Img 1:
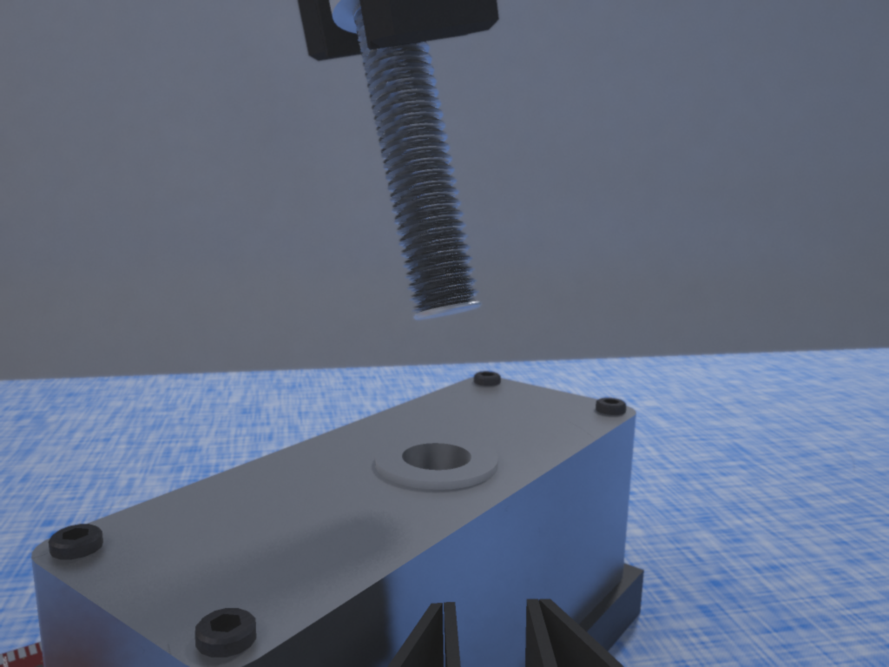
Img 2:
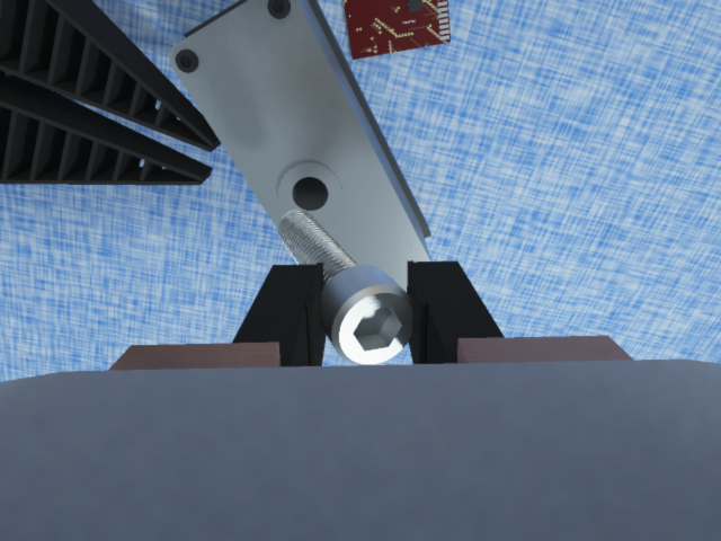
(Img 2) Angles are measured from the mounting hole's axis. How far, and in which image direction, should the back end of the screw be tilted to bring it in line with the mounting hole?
18° to the left

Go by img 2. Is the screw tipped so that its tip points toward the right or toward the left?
Its tip points toward the left.

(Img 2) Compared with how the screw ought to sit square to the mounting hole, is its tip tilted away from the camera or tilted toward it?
Away from the camera

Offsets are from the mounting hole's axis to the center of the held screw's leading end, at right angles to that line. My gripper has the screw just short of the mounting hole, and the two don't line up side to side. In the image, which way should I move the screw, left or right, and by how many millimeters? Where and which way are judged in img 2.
Right, 3.0 mm

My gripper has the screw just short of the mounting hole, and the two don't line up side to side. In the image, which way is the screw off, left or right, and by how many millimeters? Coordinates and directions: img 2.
Left, 3.0 mm

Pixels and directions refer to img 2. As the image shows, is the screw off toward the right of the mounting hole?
No

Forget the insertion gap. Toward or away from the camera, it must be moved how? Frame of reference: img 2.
Toward the camera

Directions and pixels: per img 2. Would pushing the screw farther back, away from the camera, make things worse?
Yes

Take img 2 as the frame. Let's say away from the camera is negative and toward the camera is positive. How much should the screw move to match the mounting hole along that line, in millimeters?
+0.6 mm
